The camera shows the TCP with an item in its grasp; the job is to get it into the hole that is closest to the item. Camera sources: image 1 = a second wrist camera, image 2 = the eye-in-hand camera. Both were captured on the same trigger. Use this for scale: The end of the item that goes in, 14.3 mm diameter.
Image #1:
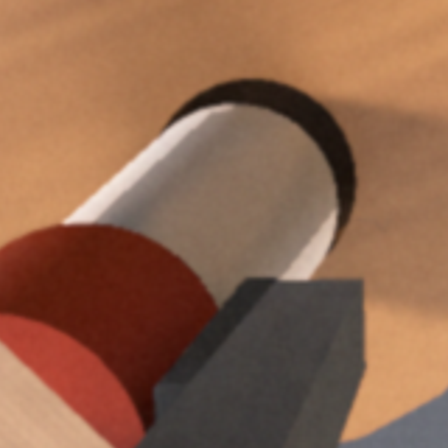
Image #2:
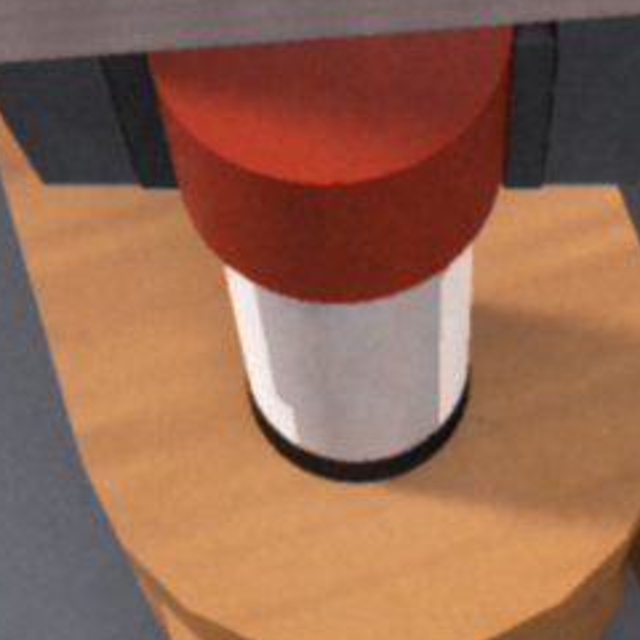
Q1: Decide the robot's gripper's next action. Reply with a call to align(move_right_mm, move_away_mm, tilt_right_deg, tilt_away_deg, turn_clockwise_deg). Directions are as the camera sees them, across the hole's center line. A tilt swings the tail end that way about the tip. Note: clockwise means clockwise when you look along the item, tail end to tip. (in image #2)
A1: align(-0.1, 0.3, 0, 0, 0)
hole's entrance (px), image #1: (252, 182)
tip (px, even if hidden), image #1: (239, 201)
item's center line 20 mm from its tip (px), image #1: (136, 314)
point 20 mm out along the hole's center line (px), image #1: (153, 289)
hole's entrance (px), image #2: (358, 378)
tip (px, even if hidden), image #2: (358, 363)
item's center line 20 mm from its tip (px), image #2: (346, 226)
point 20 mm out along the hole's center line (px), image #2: (347, 246)
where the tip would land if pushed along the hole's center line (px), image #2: (360, 382)
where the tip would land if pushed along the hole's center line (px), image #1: (253, 186)

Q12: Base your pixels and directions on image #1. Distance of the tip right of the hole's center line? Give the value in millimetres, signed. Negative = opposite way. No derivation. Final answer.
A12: 0.1
